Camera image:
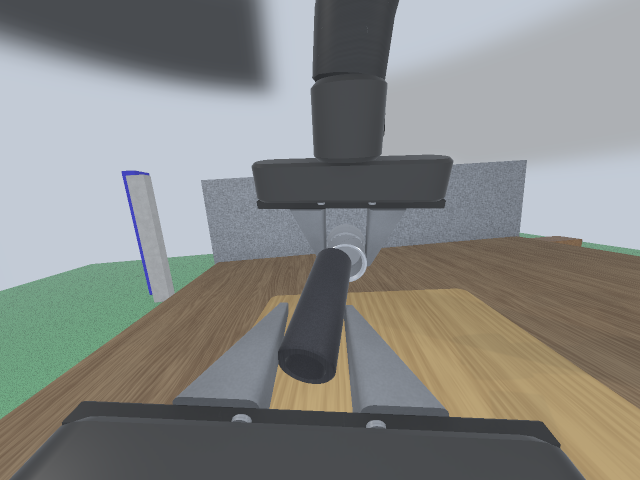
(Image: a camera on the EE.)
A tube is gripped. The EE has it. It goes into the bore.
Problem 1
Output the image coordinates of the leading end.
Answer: (333, 263)

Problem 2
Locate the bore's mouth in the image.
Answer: (345, 264)

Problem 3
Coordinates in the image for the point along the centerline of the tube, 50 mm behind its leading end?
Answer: (316, 324)

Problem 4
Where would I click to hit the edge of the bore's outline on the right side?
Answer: (362, 265)

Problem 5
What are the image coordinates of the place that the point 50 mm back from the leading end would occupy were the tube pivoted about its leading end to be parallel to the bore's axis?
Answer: (327, 311)

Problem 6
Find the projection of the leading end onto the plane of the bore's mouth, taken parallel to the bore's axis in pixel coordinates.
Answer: (334, 254)

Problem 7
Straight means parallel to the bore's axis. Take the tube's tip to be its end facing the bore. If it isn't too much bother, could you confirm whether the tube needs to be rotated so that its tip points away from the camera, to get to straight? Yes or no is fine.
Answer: Yes

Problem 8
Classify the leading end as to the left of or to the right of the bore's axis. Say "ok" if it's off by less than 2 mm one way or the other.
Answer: left

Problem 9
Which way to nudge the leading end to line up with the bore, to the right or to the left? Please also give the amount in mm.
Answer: right, 9 mm

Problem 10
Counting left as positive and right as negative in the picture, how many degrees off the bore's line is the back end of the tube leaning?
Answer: 6°

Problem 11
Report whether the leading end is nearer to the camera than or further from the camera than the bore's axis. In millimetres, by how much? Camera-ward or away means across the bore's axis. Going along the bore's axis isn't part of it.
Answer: nearer, 7 mm

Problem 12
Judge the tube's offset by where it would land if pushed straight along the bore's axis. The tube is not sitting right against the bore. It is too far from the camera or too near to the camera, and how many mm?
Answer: Too near to the camera, by 7 mm.
